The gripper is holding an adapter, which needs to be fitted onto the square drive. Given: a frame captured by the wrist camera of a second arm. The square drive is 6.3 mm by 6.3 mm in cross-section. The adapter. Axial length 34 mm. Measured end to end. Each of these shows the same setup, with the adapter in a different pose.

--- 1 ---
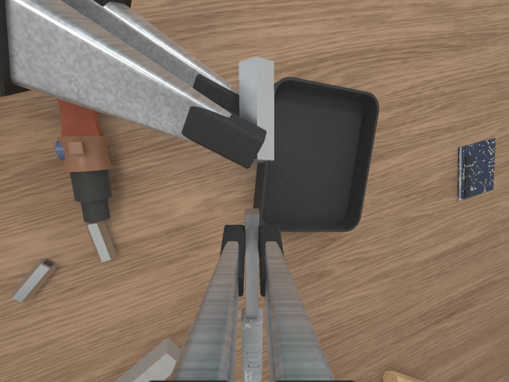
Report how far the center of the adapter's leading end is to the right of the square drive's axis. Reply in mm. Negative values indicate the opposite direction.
2.0
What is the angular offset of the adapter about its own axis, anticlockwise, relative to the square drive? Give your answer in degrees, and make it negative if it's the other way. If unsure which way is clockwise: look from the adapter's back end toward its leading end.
0
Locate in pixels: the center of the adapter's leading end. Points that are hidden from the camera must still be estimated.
[257, 161]
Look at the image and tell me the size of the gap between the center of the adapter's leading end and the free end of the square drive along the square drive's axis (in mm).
25.2 mm

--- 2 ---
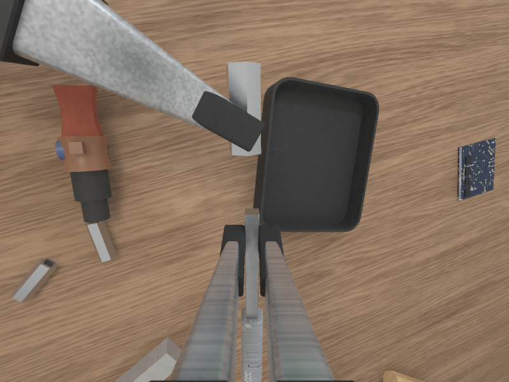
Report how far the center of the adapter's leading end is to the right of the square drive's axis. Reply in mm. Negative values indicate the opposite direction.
-2.8
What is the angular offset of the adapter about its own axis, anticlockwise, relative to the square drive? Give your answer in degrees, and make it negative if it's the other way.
12
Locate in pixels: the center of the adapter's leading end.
[245, 153]
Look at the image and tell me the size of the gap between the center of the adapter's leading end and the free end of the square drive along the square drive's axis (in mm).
24.9 mm

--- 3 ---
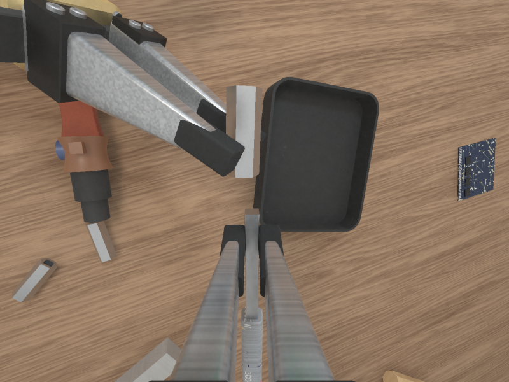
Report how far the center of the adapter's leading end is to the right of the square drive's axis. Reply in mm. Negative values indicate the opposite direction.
-3.9
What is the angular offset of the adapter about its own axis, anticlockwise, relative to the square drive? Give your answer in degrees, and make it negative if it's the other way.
-23
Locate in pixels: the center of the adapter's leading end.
[242, 174]
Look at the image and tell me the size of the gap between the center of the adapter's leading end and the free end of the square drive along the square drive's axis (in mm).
16.8 mm

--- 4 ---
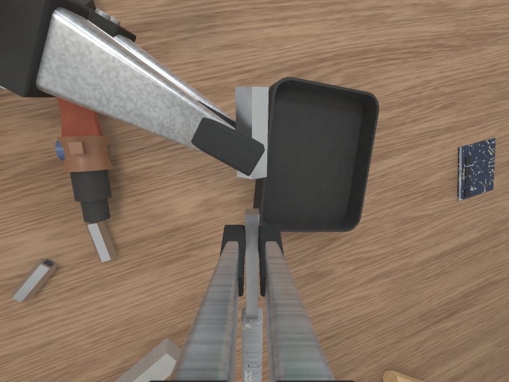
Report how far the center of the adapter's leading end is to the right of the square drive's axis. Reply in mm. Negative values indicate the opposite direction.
0.0
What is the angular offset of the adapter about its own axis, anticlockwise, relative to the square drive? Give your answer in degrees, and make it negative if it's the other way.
0
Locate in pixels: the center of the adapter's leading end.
[251, 175]
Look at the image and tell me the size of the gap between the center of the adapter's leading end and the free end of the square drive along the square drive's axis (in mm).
16.7 mm

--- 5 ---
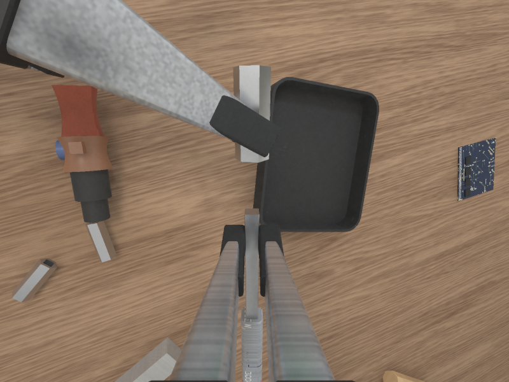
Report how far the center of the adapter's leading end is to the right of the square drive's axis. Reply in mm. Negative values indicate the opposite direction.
0.0
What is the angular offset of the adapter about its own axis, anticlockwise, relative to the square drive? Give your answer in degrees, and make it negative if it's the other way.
22
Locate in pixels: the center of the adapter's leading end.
[251, 159]
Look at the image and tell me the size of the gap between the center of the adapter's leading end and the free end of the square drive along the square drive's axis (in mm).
23.4 mm

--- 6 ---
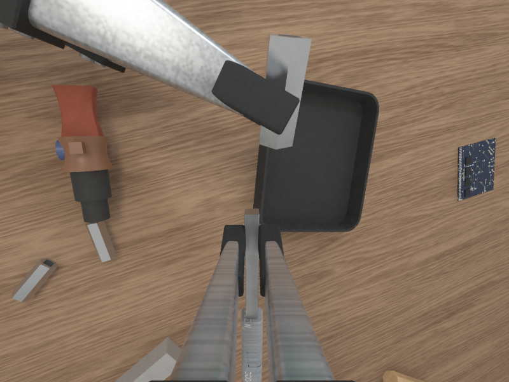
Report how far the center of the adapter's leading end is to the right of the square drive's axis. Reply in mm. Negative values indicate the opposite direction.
8.9
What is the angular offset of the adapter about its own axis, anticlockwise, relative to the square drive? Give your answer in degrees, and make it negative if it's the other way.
0
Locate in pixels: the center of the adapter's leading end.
[275, 141]
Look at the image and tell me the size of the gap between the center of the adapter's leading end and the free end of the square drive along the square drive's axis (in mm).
31.5 mm

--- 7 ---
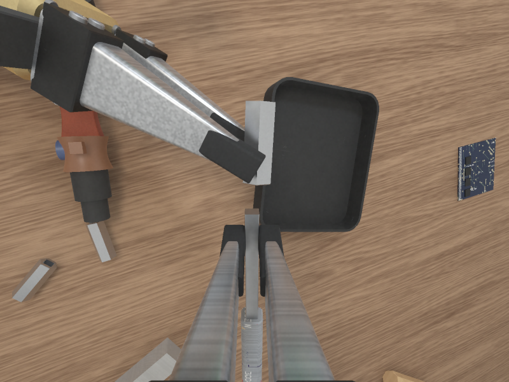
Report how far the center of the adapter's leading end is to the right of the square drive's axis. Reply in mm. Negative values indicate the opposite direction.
2.1
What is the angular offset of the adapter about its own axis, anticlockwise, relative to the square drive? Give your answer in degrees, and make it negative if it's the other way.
-2
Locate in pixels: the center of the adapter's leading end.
[256, 182]
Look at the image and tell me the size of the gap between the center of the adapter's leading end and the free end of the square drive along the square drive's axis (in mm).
11.5 mm
